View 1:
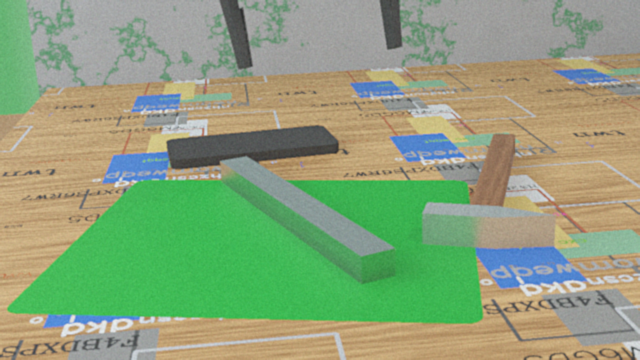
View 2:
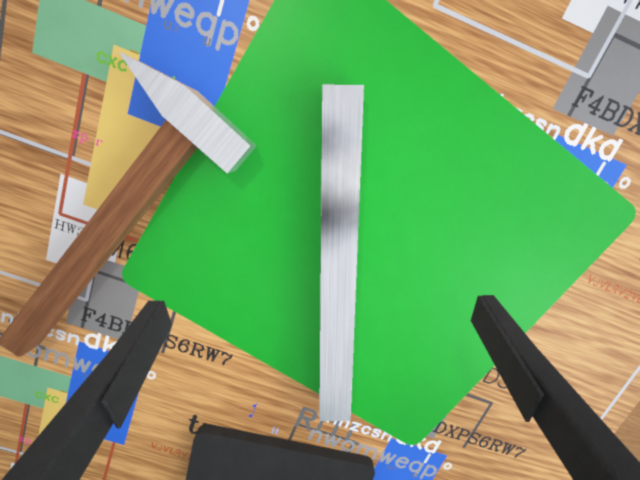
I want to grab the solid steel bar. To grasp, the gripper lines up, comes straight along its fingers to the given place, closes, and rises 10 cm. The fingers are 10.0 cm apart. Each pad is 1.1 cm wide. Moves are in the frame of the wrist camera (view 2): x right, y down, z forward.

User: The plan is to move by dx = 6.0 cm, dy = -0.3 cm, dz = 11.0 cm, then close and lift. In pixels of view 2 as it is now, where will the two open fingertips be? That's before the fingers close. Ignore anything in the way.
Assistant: (335, 271) and (488, 268)

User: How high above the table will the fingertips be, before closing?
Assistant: 0.9 cm

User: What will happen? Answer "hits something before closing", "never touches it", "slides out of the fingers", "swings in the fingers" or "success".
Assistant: hits something before closing
